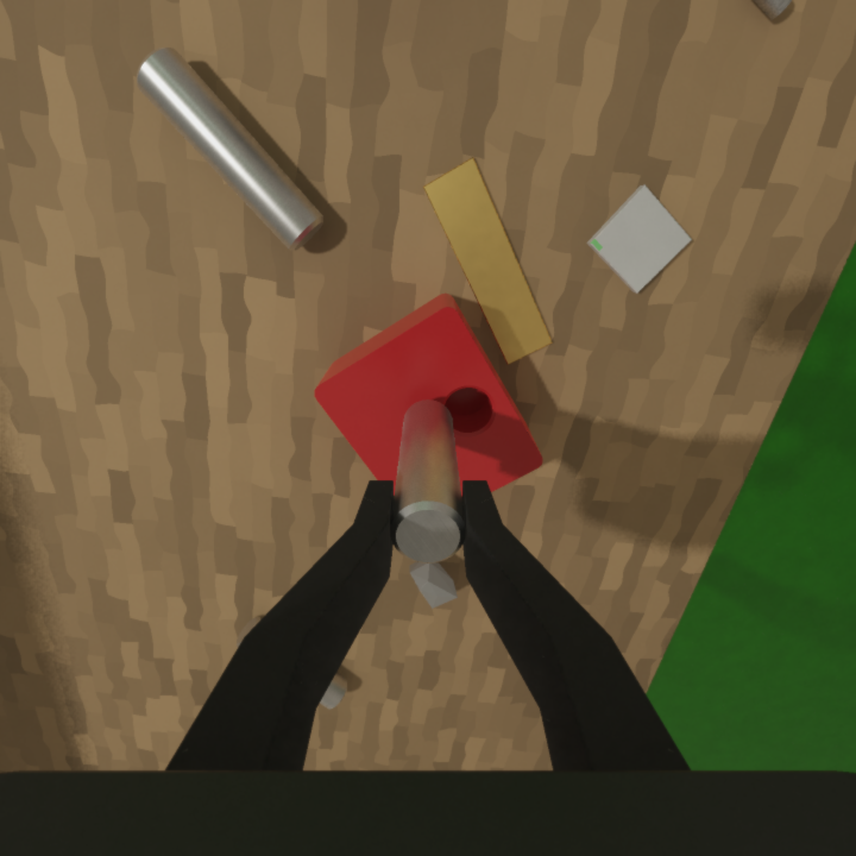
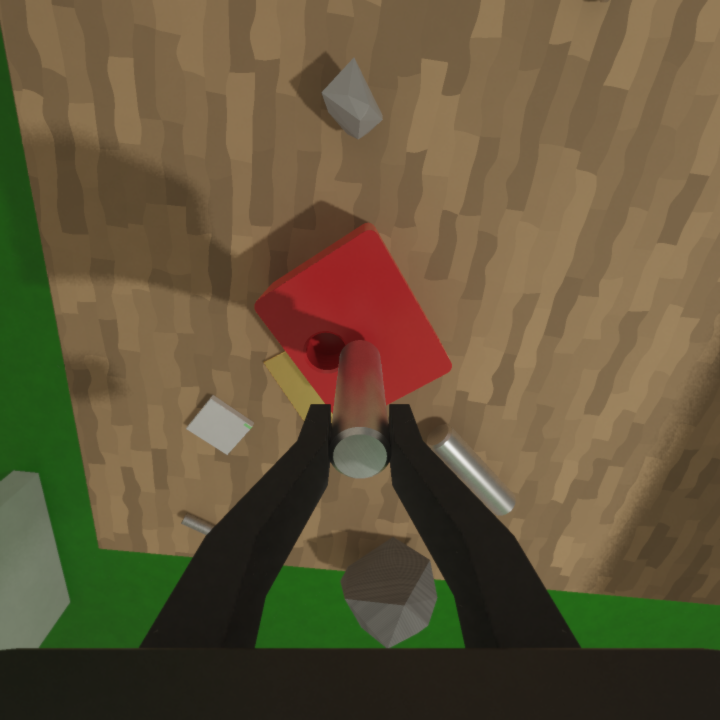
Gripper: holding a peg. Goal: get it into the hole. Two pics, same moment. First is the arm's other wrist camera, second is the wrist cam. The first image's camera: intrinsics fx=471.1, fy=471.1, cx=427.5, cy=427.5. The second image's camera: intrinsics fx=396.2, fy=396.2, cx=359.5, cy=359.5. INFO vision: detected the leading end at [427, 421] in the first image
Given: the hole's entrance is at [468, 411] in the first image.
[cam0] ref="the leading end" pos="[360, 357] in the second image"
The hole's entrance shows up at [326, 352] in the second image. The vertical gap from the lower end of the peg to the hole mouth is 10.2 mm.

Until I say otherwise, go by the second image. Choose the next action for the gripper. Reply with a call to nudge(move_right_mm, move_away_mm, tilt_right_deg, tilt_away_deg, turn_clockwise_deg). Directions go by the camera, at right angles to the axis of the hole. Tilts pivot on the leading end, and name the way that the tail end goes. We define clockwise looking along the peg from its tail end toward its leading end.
nudge(-21.1, 3.3, 0, 0, 0)
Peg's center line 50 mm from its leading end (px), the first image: [427, 468]
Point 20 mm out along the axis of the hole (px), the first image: [471, 427]
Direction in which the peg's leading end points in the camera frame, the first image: [0.00, -0.40, 0.91]
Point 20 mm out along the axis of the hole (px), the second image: [323, 366]
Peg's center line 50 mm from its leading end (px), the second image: [360, 398]
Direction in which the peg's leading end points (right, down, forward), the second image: [0.00, -0.40, 0.91]
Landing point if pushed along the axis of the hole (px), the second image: [360, 351]
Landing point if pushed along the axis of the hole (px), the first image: [427, 413]
